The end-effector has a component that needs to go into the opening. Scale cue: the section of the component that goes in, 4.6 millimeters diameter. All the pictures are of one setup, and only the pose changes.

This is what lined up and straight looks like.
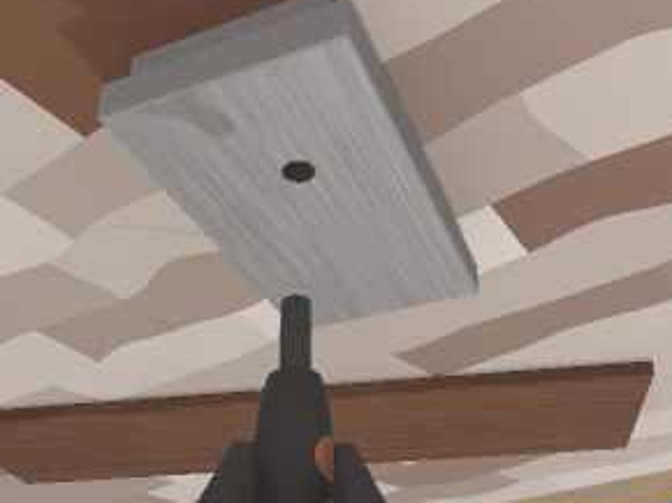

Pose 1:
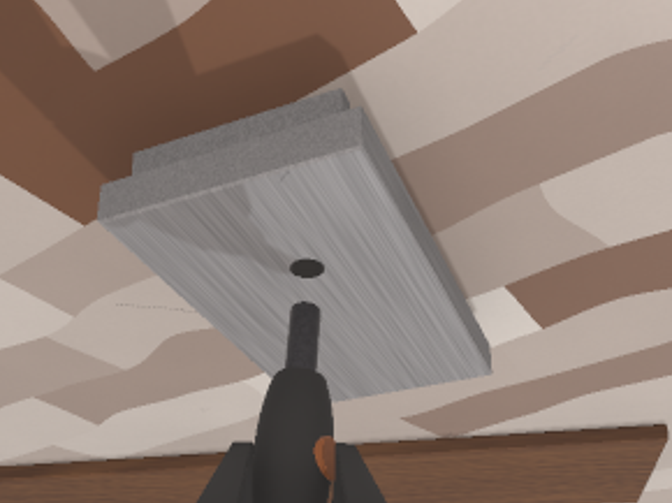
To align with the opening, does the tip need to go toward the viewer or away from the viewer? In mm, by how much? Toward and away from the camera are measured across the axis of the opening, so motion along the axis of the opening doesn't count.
1.8 mm toward
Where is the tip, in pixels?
(305, 310)
